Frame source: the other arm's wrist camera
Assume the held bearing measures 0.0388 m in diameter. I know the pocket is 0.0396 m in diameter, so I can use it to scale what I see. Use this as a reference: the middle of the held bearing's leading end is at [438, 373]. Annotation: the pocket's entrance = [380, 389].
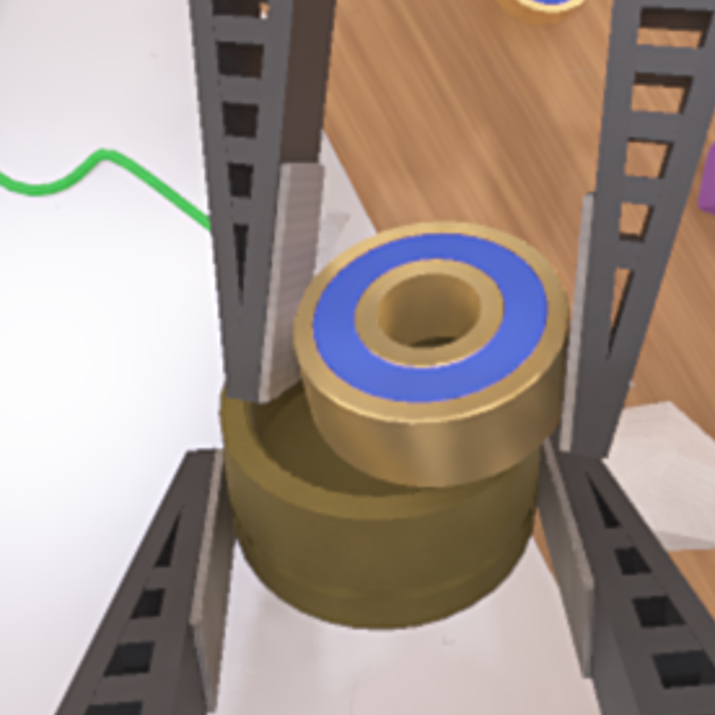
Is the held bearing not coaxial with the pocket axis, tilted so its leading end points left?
No
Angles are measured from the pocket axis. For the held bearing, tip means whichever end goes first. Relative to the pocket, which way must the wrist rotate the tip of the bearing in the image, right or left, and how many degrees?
Left, 6 degrees
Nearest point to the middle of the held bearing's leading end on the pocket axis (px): [379, 363]
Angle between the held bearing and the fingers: 37°
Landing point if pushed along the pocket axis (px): [438, 400]
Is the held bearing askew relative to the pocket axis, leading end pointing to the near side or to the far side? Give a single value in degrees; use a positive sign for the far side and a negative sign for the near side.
+7
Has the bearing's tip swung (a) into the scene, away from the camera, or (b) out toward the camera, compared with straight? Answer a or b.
a
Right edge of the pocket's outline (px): [510, 387]
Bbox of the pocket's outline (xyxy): [250, 308, 510, 491]
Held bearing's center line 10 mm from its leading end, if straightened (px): [438, 319]
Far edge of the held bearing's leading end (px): [432, 283]
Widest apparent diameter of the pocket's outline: 261 px
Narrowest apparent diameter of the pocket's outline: 181 px
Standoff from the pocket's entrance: 5 mm
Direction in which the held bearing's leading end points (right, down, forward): [0.13, 0.82, 0.56]
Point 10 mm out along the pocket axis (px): [378, 337]
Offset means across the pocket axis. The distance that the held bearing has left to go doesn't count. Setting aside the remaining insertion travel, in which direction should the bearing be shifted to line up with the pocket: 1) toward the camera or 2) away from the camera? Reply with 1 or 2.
2
